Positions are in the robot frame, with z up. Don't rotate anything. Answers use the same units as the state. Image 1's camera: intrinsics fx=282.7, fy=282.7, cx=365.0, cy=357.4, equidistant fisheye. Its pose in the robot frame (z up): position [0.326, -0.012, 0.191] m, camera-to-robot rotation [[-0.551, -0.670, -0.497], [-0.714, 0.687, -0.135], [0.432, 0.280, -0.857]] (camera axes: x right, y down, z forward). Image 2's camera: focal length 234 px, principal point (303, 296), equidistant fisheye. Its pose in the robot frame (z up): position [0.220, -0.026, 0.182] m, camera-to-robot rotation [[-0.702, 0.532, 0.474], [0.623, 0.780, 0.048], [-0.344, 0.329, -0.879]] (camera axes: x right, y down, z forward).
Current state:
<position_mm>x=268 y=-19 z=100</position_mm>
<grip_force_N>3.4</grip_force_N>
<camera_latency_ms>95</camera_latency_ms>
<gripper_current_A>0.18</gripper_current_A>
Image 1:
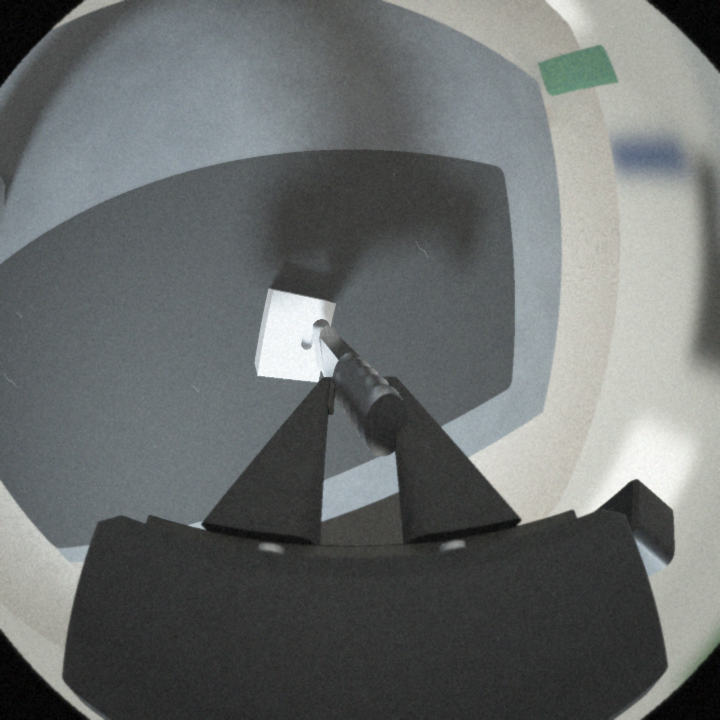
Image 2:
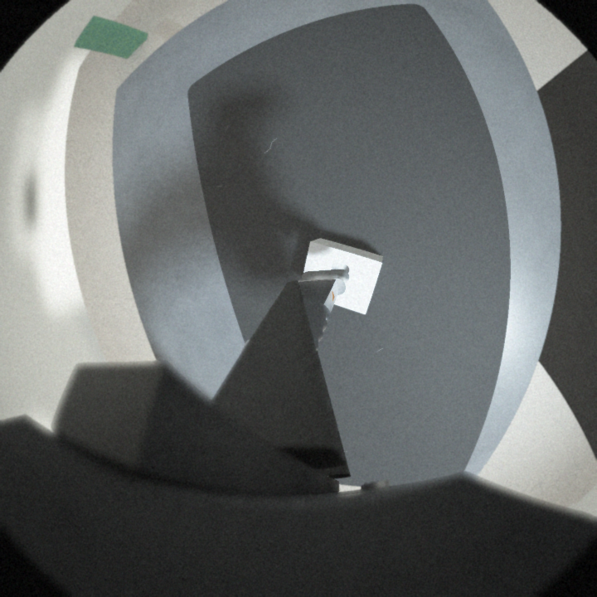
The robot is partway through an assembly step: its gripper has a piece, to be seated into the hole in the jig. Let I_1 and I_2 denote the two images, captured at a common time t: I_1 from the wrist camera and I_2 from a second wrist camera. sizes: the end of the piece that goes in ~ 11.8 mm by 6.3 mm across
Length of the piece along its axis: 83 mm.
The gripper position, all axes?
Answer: x=268 y=-19 z=100
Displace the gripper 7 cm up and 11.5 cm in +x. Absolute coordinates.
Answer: x=383 y=-19 z=170
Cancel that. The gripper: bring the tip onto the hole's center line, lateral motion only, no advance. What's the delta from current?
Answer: x=-2 y=3 z=0
